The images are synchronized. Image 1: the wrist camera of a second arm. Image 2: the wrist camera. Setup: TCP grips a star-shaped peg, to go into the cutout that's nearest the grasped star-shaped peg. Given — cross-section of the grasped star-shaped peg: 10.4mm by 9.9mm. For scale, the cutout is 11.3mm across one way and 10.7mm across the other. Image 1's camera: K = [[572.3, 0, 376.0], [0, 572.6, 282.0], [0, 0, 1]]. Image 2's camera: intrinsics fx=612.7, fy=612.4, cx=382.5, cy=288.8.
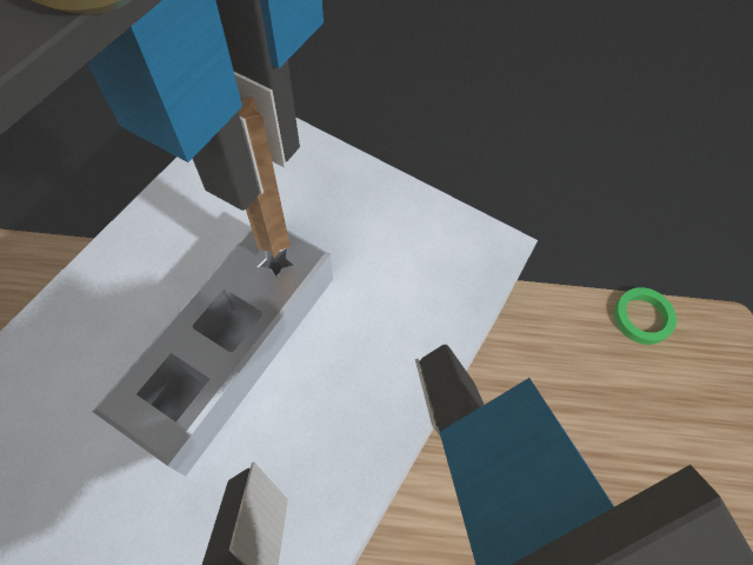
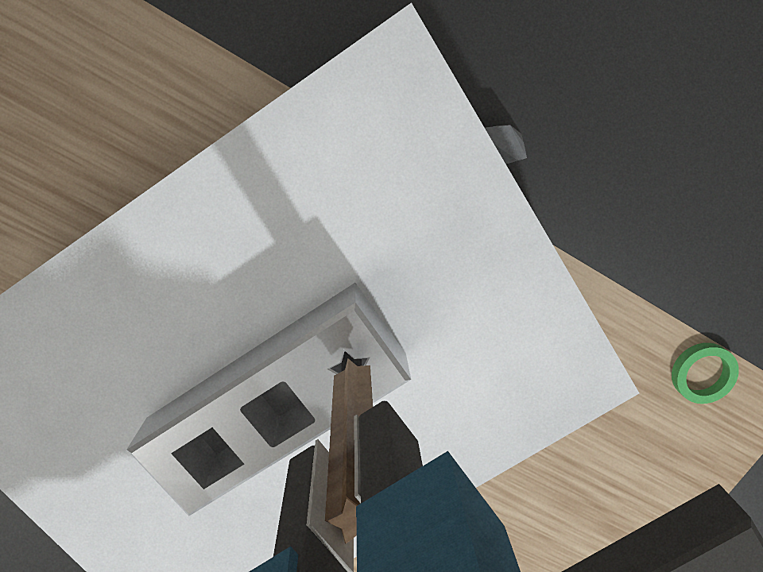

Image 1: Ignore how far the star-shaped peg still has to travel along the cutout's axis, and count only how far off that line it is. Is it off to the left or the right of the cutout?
right
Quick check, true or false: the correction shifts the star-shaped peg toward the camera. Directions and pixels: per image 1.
True
